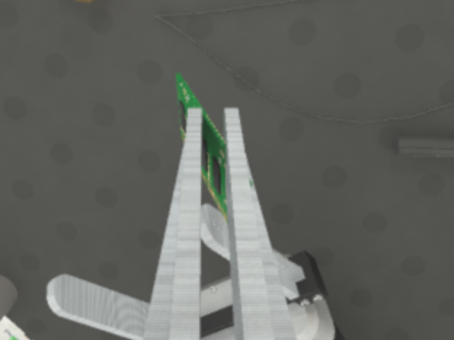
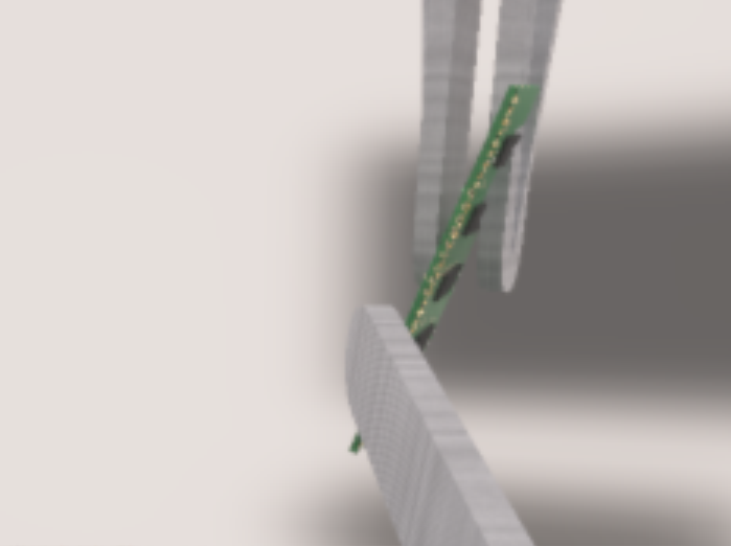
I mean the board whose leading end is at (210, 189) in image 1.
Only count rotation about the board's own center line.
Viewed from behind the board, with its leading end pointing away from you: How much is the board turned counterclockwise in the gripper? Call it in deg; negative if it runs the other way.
+19
